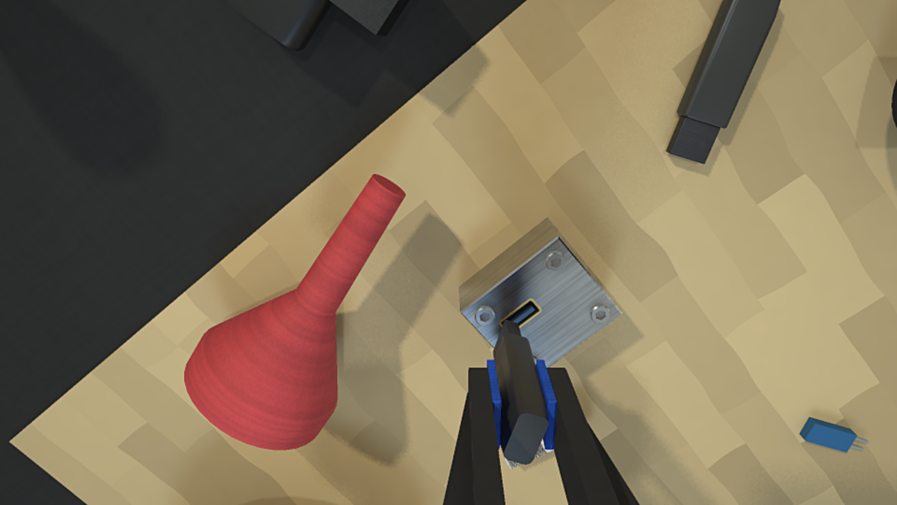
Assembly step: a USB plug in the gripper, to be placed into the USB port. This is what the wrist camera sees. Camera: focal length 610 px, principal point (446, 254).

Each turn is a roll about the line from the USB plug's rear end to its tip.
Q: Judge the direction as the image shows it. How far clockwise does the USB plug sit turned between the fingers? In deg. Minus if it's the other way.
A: 18

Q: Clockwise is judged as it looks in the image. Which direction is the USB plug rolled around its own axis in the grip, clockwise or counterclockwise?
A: clockwise
